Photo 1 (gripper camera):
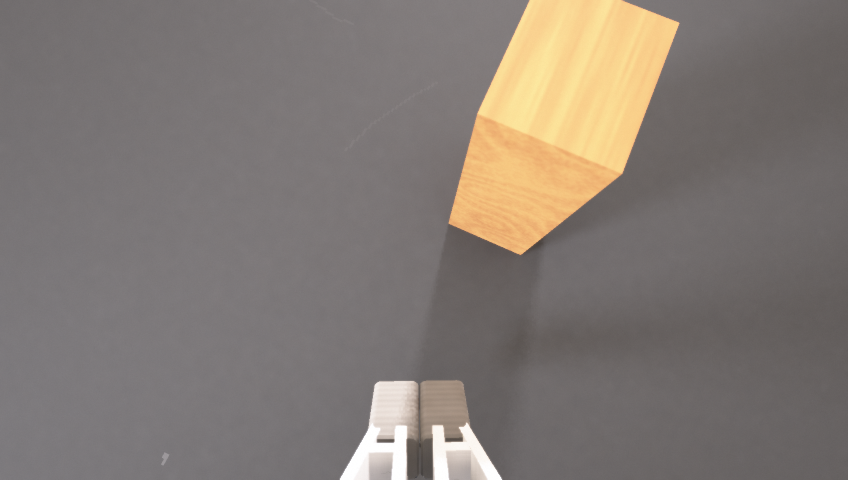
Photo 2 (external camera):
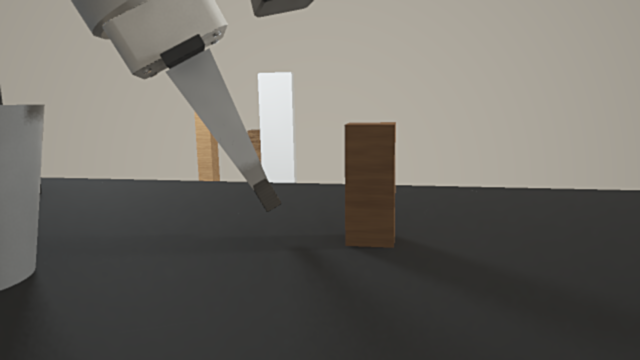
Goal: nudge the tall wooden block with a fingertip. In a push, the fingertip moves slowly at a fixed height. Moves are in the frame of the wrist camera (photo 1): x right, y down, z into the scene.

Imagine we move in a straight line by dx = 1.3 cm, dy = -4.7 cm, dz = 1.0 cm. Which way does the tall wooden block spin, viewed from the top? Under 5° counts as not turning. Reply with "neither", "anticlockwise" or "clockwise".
clockwise
